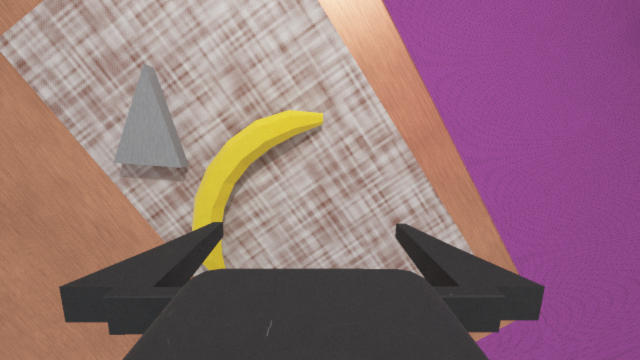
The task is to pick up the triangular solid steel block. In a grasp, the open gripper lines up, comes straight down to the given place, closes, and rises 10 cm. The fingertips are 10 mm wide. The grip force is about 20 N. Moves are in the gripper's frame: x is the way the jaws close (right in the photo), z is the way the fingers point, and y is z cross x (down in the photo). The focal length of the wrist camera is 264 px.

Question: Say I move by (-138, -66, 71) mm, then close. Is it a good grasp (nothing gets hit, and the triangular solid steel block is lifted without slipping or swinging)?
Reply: Yes.
